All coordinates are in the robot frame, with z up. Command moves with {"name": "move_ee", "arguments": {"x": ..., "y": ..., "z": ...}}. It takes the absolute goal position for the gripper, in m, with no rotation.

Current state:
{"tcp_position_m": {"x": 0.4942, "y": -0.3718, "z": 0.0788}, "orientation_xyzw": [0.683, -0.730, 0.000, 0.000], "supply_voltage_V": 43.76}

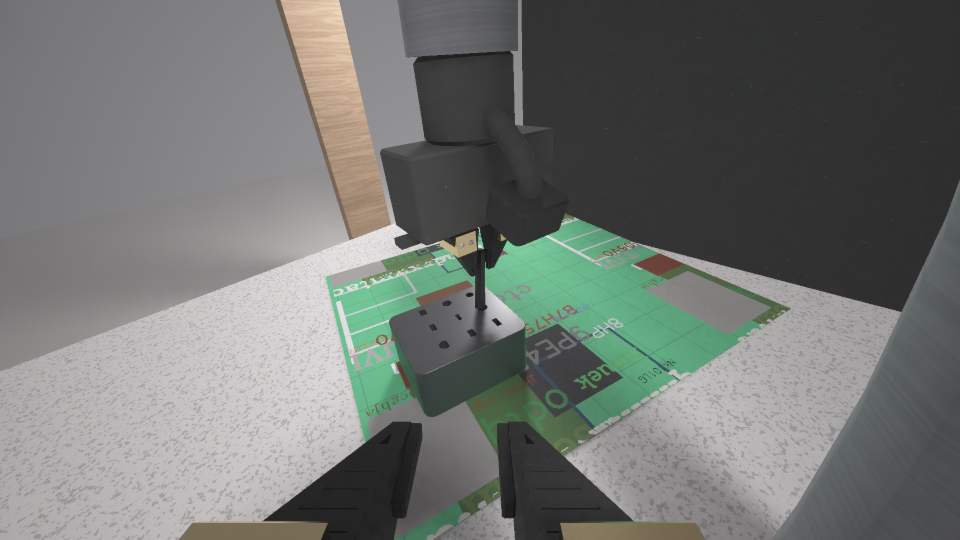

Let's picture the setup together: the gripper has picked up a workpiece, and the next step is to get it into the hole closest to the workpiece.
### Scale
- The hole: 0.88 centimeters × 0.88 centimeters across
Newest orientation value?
[0.683, -0.730, 0.000, 0.000]
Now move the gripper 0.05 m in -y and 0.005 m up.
{"name": "move_ee", "arguments": {"x": 0.4942, "y": -0.4218, "z": 0.0838}}
